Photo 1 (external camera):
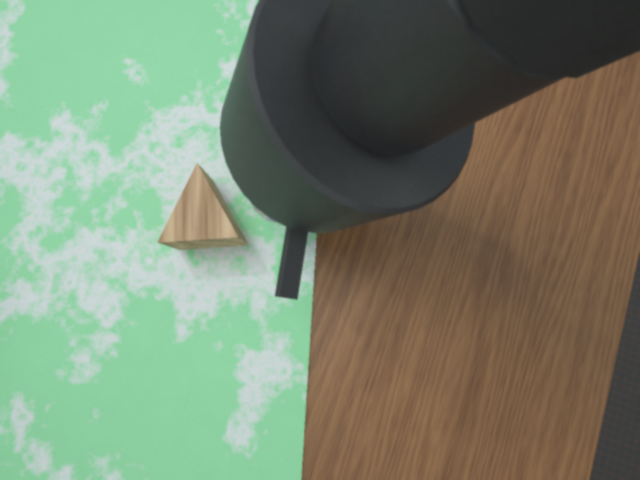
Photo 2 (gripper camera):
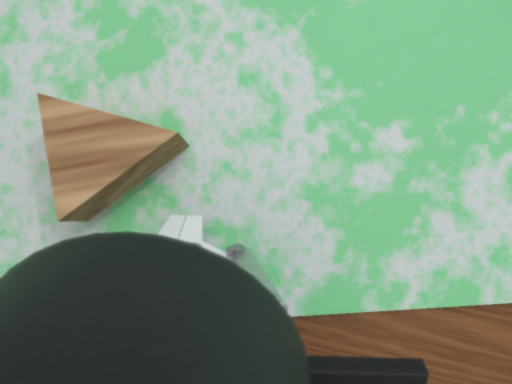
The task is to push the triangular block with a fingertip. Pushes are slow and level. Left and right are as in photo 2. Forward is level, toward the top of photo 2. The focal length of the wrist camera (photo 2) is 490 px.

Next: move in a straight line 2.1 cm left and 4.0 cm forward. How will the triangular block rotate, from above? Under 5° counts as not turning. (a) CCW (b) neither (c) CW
a

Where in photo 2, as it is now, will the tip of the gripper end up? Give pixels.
(131, 133)

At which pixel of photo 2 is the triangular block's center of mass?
(104, 154)

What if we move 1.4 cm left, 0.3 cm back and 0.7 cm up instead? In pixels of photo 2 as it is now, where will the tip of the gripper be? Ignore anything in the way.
(145, 249)

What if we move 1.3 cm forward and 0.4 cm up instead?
(185, 204)
